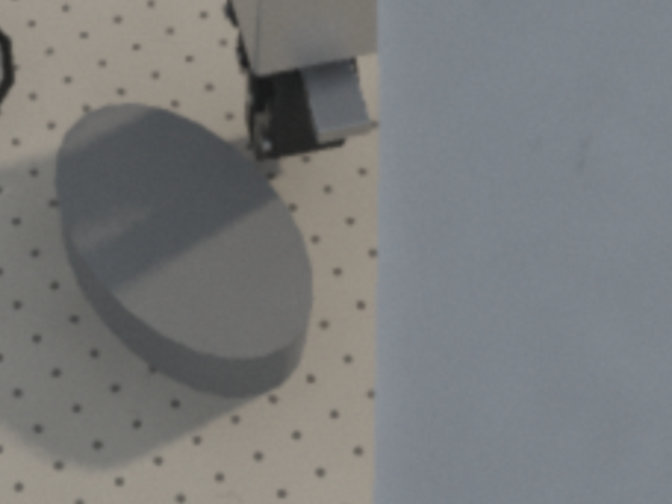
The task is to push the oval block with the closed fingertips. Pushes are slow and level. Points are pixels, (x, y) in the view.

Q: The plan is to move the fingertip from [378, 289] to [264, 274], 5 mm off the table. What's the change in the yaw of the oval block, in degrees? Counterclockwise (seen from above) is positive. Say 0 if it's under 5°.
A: 0
